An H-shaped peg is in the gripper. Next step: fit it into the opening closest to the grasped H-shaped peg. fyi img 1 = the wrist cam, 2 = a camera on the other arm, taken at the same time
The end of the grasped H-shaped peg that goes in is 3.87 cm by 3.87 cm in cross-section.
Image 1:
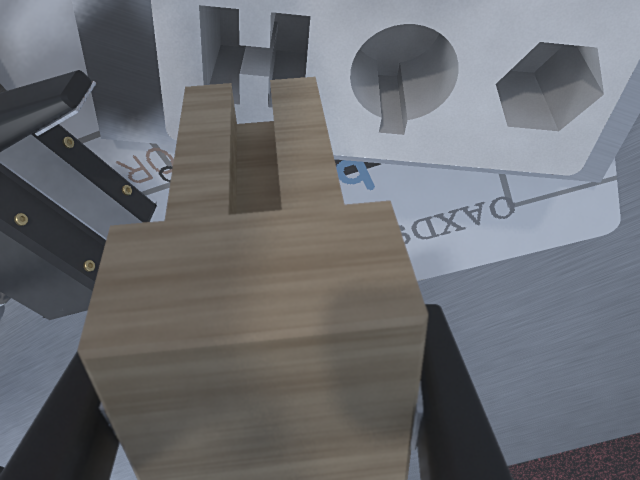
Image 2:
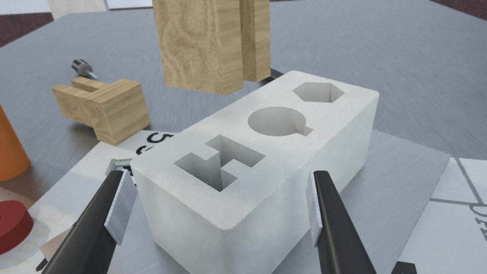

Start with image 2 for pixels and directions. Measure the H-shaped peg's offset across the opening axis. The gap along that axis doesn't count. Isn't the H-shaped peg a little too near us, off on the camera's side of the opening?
No
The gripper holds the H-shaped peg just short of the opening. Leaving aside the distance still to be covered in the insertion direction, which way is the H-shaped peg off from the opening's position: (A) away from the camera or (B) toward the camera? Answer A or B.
A
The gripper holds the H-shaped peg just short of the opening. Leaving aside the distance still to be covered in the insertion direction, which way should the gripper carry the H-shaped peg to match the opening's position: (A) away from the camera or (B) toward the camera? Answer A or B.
B
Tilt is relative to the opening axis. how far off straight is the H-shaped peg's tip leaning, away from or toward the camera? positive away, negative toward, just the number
-9°
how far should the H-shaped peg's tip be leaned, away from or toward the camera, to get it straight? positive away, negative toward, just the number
+9°
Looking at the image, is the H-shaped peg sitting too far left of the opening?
No
